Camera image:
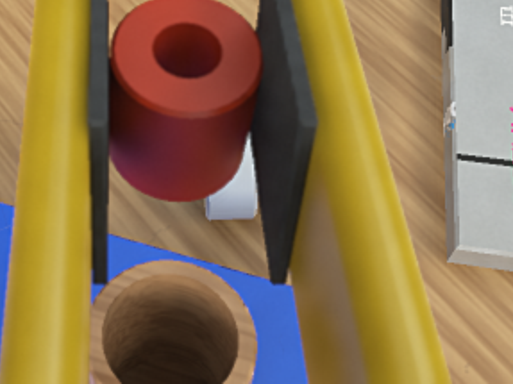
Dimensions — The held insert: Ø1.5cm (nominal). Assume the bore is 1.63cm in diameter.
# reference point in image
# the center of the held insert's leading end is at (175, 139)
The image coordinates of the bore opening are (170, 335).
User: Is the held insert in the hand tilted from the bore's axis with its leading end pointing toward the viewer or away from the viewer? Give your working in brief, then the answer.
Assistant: If it were straight, the held insert would be seen about 38° from end-on
It's seen about 32° from end-on
Its rear end leans 38 - 32 = 6° toward the viewer, so its leading end points away from the viewer
So: Away
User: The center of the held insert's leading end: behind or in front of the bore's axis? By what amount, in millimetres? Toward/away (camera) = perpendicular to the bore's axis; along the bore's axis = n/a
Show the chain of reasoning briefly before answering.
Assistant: Leading end at (175, 139), bore at (170, 335)
Gap along the axis ≈ 25.5 mm
Pushed straight in, it lands at (166, 267)
Its miss has a component of 67.8 px away from the viewer
Scale that way ≈ 7.52 px/mm
Offset = 67.8 / 7.52 = 9.0 mm
So: 9.0 mm behind
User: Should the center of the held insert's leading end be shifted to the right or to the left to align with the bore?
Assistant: Right
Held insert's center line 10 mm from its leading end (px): (182, 86)
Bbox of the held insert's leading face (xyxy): [107, 83, 243, 202]
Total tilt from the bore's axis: 6°
